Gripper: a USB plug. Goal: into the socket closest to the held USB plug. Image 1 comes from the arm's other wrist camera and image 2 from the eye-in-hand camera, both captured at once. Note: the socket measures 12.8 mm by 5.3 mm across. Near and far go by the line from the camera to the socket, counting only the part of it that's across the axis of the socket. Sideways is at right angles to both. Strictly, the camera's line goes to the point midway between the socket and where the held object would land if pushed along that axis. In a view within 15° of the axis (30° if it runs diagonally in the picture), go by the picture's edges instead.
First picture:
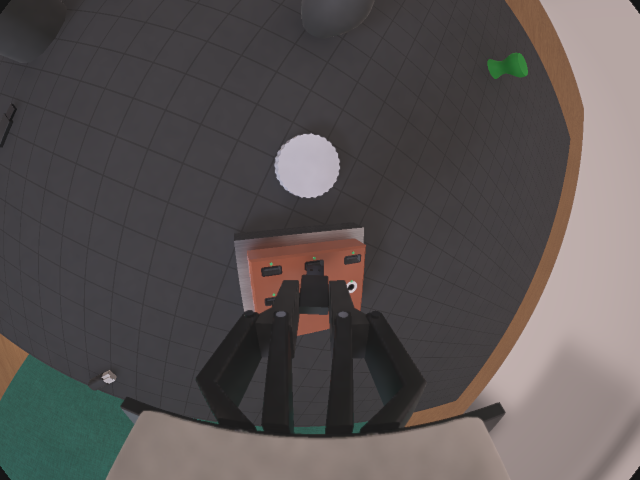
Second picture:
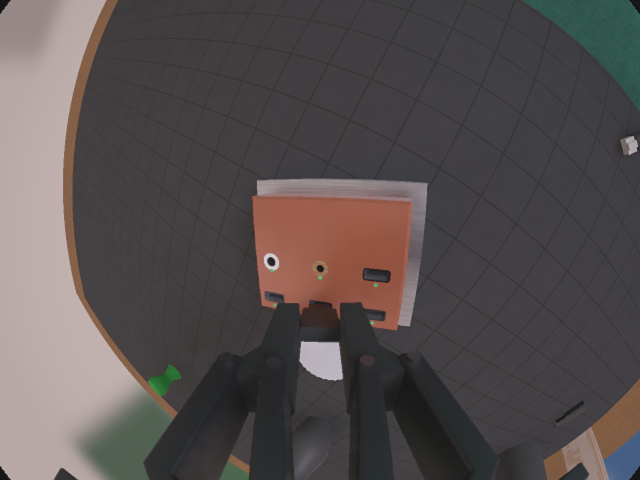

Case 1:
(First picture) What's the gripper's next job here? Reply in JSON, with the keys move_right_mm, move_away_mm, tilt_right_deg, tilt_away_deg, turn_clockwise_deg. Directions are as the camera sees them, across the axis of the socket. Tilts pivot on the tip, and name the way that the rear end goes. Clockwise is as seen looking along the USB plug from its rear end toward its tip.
{"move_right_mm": 0.5, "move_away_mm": -0.5, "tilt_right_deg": 25, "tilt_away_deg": 0, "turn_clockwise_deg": 0}
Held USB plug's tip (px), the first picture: [315, 267]
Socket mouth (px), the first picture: [314, 265]
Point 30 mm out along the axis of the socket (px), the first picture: [330, 283]
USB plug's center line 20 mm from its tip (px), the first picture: [314, 287]
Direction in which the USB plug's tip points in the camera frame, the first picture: [0.01, -0.54, 0.84]
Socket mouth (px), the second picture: [320, 306]
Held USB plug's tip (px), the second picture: [319, 307]
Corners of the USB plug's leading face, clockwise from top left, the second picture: [308, 303], [329, 304], [329, 311], [308, 310]
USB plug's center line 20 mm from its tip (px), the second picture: [319, 319]
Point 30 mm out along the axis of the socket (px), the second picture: [299, 336]
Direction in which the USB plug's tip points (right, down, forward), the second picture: [-0.02, -0.02, 1.00]
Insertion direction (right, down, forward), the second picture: [0.34, -0.26, 0.90]
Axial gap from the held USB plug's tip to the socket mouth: 2.6 mm
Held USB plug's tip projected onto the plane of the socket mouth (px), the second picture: [320, 305]
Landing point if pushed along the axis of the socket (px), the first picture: [314, 266]

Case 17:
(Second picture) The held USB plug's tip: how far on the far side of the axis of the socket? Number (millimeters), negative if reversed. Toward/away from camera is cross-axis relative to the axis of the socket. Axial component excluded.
-0.7
